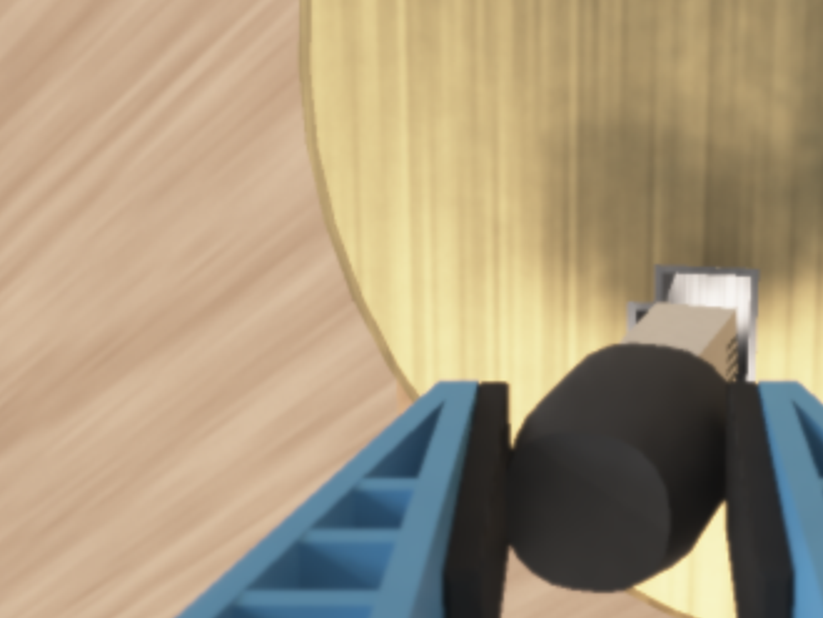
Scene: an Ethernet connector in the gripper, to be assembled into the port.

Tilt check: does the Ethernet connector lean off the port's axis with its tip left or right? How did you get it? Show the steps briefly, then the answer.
Tip at (697, 373)
30 mm back along its center line: (596, 499)
If it were straight, that would be at (658, 503)
The difference has a component of 61.1 px left
At about 14.63 px/mm, that's 61.1 / 14.63 = 4.2 mm
Its back end leans asin(4.2 / 30) = 8° that way, so its tip points right
Final answer: right
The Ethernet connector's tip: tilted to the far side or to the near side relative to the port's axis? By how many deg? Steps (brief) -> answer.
Tip at (697, 373)
30 mm back along its center line: (596, 499)
If it were straight, that would be at (658, 503)
The difference has a component of 15.3 px to the far side
At about 13.59 px/mm, that's 15.3 / 13.59 = 1.1 mm
Its back end leans asin(1.1 / 30) = 2° that way, so its tip points to the near side
Final answer: near side, 2°
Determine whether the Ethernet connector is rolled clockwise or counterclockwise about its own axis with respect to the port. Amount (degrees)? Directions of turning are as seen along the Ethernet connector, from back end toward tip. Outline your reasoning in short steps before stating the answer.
Across its tip, its midline runs from (644, 369) to (750, 378)
Matched to the port, that would run from (644, 368) to (750, 378)
So it's rolled about 1° counterclockwise
Final answer: counterclockwise, 1°
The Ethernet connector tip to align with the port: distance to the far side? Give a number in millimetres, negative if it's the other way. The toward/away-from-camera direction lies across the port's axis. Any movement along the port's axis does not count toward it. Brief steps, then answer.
Tip at (697, 373), port at (704, 345)
Gap along the axis ≈ 7.3 mm
Pushed straight in, it lands at (704, 348)
Its miss has a component of 2.1 px to the far side
Scale that way ≈ 11.39 px/mm
Offset = 2.1 / 11.39 = 0.2 mm
Final answer: -0.2
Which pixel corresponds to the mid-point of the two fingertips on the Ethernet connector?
(618, 455)
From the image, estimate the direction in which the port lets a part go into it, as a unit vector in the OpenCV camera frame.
[0.12, -0.34, 0.93]
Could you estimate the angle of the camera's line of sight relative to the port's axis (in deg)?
17°
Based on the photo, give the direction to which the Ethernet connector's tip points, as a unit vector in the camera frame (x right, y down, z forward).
[0.26, -0.33, 0.91]
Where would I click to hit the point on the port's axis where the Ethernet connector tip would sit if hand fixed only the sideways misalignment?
(697, 371)
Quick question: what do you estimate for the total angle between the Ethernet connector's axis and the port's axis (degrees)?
8°
